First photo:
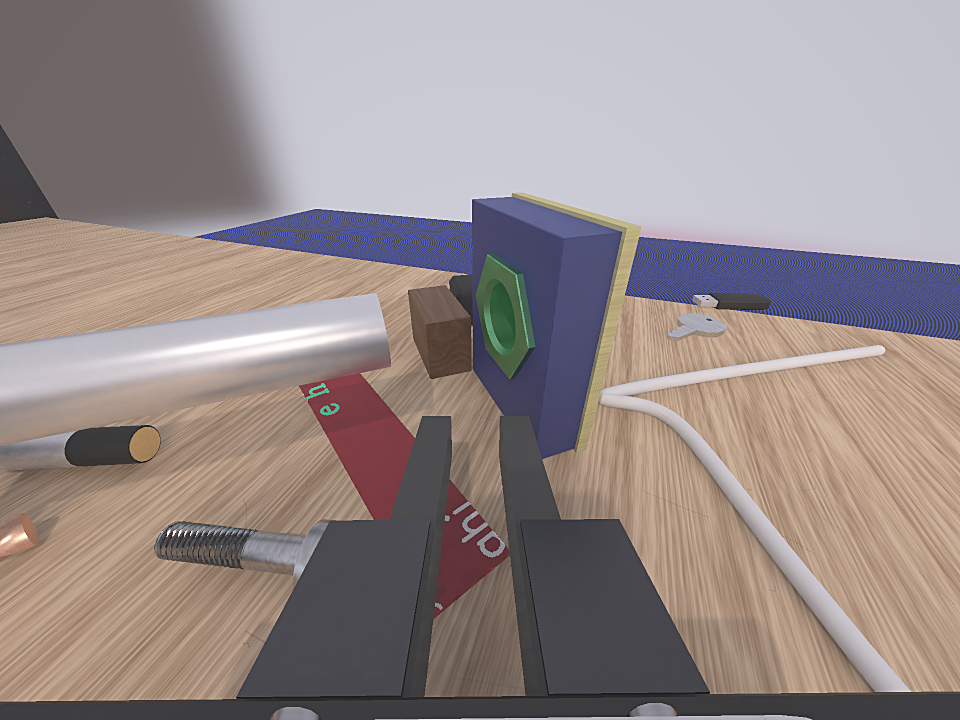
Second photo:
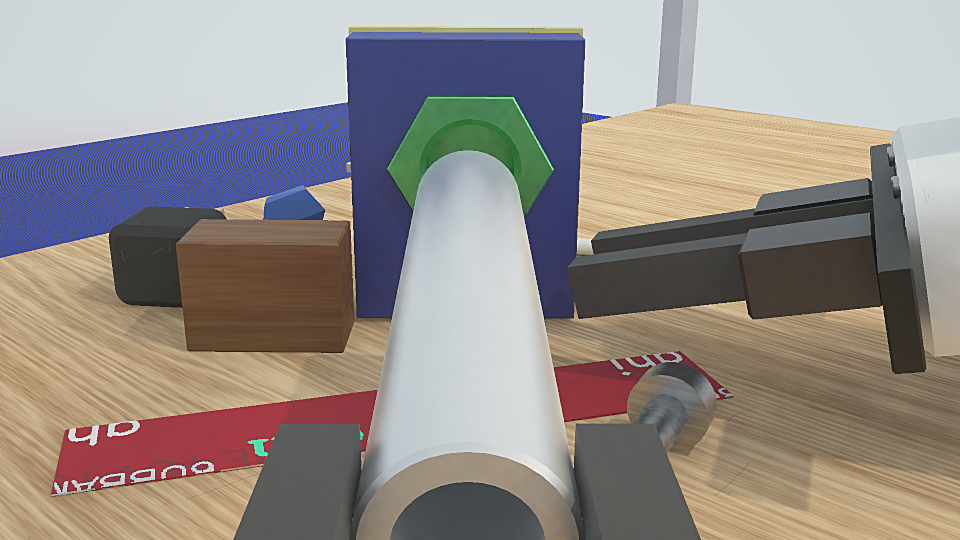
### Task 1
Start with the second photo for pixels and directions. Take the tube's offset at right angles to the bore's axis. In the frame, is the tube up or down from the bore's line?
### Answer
It's up from the line in the frame.

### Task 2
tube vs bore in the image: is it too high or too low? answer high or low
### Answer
high

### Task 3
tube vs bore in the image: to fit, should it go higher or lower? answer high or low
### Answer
low

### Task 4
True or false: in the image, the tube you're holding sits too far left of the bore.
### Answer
True
